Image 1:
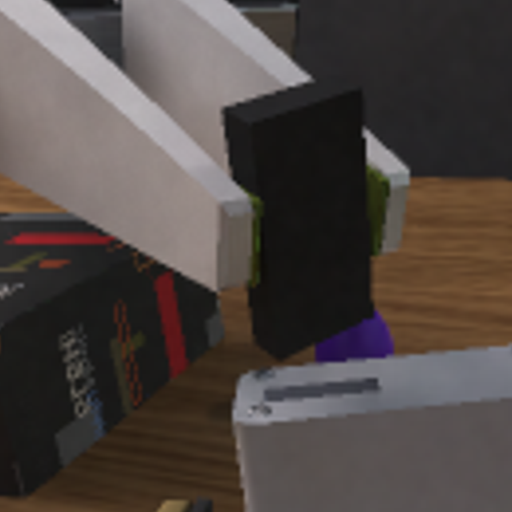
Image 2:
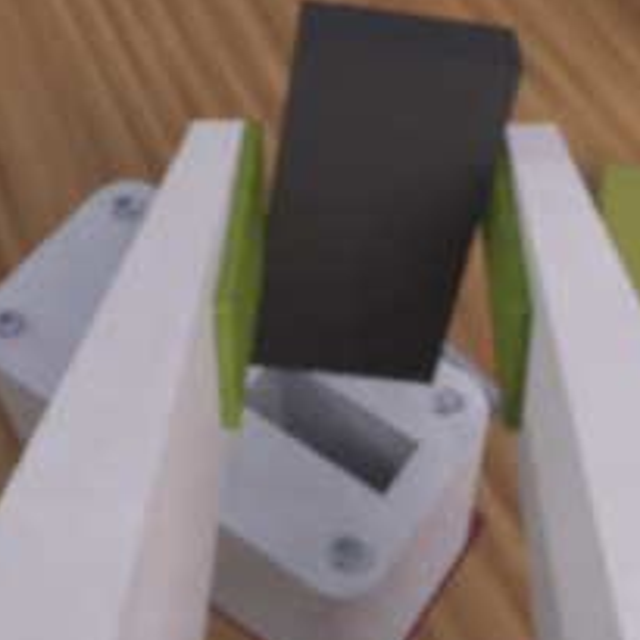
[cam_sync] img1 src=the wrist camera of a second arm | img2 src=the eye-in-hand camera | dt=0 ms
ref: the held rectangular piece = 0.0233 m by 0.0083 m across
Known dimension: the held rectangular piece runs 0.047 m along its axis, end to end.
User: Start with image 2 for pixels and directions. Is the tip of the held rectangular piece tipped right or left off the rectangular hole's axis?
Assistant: Left

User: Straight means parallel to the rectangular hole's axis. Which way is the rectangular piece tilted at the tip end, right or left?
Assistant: Left

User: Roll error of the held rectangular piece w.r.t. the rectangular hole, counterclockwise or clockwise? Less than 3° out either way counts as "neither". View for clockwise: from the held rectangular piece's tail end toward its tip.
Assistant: Counterclockwise

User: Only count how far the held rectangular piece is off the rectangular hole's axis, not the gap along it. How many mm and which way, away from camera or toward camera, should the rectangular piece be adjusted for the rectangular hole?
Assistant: 3.0 mm toward the camera.

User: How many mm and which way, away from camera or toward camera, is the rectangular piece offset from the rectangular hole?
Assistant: 3.0 mm away from the camera.

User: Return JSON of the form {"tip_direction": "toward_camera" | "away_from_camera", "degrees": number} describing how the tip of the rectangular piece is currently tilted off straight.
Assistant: {"tip_direction": "toward_camera", "degrees": 16}
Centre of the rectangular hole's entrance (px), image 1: (321, 390)
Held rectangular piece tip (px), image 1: (315, 330)
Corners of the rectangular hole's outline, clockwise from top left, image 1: (263, 389), (377, 377), (380, 391), (262, 402)
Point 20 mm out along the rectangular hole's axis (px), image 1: (310, 295)
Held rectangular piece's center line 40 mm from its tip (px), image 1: (297, 137)
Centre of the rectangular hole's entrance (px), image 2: (328, 422)
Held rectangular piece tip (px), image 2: (340, 351)
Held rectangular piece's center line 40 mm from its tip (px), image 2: (398, 88)
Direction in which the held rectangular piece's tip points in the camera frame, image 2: [-0.18, 0.81, 0.56]
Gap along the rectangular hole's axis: 13.8 mm
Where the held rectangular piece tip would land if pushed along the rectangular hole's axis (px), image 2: (342, 401)
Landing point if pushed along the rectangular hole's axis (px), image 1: (322, 395)
